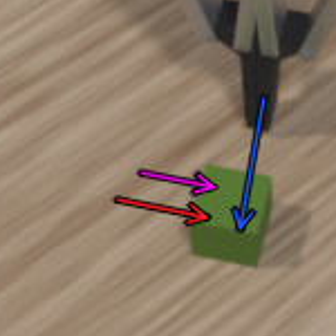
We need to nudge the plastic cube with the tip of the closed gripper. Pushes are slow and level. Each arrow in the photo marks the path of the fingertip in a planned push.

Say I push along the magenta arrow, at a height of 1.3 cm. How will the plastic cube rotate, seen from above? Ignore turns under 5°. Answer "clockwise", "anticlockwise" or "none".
clockwise
